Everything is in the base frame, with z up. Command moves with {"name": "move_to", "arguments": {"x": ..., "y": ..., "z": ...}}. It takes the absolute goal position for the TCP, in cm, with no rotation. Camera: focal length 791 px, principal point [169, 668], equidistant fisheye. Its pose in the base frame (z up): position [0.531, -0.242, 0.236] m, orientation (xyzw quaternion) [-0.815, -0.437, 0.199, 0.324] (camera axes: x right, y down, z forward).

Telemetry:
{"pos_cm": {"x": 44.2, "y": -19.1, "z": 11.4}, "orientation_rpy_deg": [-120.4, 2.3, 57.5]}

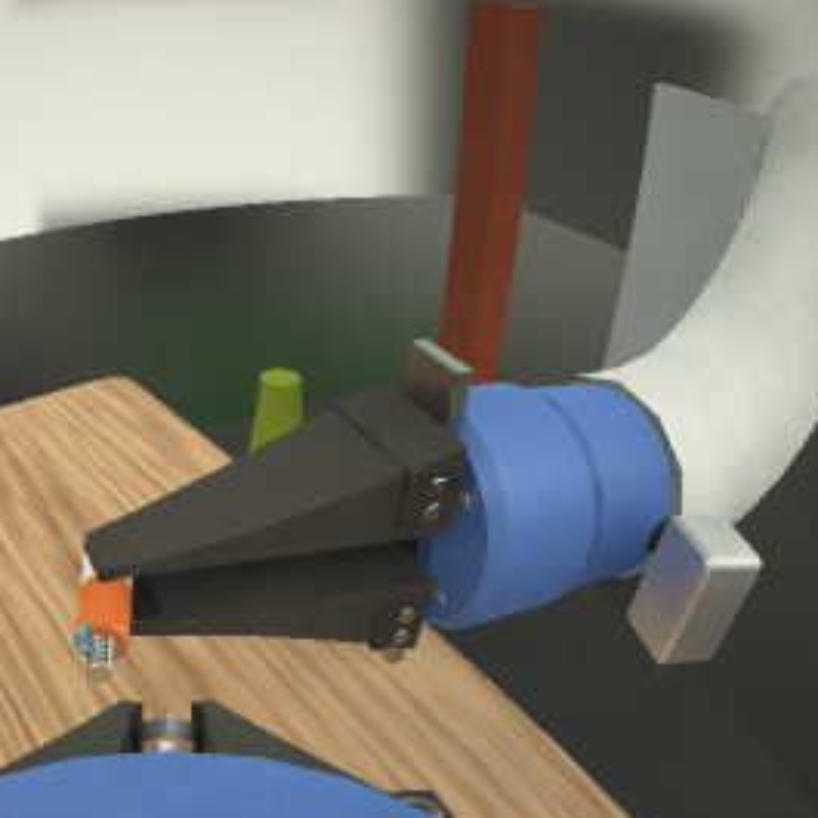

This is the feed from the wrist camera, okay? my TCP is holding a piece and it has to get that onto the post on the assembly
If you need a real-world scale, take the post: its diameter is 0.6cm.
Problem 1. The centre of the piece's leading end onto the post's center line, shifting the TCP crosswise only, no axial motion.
{"name": "move_to", "arguments": {"x": 43.4, "y": -20.4, "z": 11.0}}
